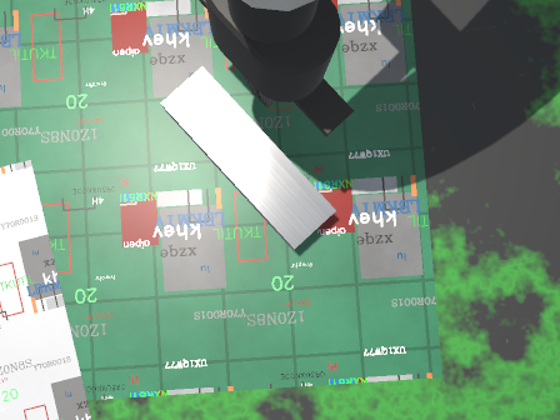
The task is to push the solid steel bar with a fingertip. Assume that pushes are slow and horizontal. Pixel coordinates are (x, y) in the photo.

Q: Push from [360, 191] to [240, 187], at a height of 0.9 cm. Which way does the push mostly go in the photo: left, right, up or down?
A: left

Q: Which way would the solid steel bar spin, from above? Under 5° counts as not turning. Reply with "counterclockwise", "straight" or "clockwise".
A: clockwise
